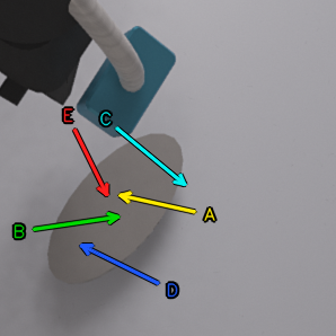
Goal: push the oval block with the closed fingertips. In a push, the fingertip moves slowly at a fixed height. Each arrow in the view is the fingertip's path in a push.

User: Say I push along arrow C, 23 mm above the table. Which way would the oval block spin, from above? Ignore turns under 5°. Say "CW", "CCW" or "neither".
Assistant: CW
